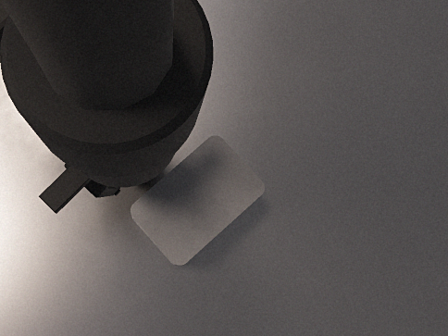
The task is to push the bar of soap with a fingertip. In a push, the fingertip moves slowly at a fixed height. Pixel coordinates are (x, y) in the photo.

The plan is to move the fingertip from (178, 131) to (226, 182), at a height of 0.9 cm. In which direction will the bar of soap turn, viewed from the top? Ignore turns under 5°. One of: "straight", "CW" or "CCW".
CW
